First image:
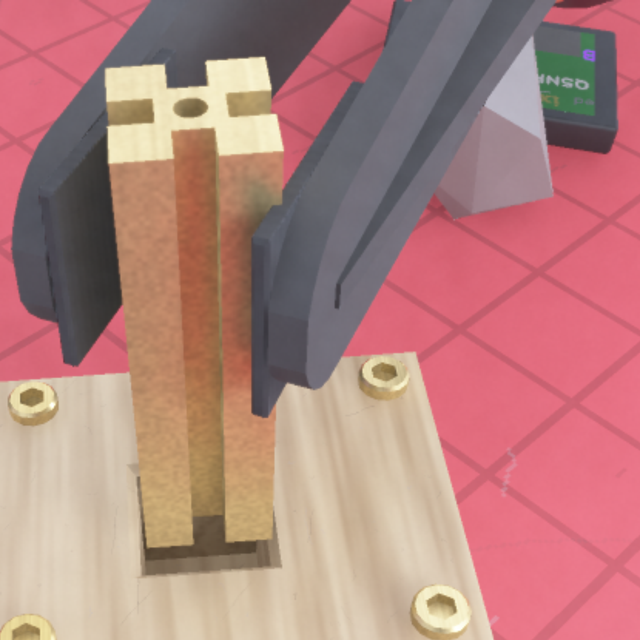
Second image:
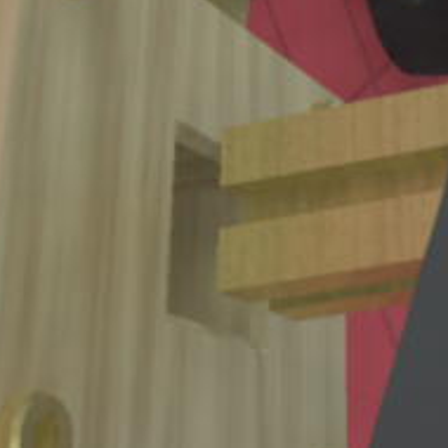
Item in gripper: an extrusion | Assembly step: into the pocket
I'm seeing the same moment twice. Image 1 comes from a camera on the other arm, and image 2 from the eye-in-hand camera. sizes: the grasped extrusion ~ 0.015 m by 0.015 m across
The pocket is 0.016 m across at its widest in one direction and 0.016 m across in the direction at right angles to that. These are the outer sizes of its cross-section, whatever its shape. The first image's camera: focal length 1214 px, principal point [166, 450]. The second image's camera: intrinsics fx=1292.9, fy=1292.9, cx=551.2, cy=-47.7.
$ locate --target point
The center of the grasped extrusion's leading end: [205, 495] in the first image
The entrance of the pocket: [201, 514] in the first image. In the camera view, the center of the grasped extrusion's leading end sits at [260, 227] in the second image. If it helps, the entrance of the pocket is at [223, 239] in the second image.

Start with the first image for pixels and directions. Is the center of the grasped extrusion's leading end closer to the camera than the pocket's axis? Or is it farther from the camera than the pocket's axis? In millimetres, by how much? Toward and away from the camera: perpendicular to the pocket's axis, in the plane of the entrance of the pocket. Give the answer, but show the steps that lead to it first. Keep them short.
The first image: leading end at [205, 495], pocket at [201, 514]
The second image: leading end at [260, 227], pocket at [223, 239]
Let g be the gap along the axis, d the offset away from the first image's camera, and s the offset to the right in the first image
s ≈ 0.6 mm
In the first image it looks 2.3 mm out along the axis: 0.62 g + 0.79 d = 2.3
In the second image it looks 3.5 mm out along the axis: 0.88 g - 0.17 d - 0.45 s = 3.5
Solving: g = 4.2 mm, d = -0.4 mm
Answer: Closer, 0.4 mm
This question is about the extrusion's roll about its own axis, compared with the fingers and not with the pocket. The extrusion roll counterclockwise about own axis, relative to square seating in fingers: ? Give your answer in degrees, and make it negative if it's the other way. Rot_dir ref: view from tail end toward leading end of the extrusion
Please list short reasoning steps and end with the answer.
Across its leading end, its midline runs from [144, 499] to [265, 490]
Square in the fingers, that would run from [149, 477] to [261, 512]
So it's rolled about 27° counterclockwise
Answer: +27
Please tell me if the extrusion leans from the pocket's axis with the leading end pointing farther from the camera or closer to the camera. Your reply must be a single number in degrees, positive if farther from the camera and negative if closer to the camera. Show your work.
If it were straight, the extrusion would be seen about 39° from end-on
It's seen about 39° from end-on
Its tail end leans 39 - 39 = 0°
Answer: 0
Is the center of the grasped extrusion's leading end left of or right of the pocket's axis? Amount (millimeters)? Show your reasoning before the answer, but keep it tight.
Leading end at [205, 495], pocket at [201, 514]
Gap along the axis ≈ 4.2 mm
Pushed straight in, it lands at [205, 516]
Its miss has a component of 4.6 px right
Scale that way ≈ 7.91 px/mm
Offset = 4.6 / 7.91 = 0.6 mm
Answer: Right, 0.6 mm
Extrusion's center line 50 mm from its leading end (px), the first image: [192, 155]
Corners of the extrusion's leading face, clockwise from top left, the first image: [142, 453], [259, 445], [272, 538], [147, 547]
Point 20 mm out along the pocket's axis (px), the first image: [196, 405]
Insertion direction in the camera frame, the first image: [0.05, 0.66, 0.75]
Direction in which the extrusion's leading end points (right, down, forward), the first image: [0.05, 0.66, 0.75]
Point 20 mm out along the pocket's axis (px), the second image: [418, 205]
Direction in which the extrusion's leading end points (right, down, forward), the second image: [-0.95, 0.21, 0.22]
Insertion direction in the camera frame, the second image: [-0.95, 0.21, 0.22]
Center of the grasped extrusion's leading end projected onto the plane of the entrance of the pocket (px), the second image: [220, 234]
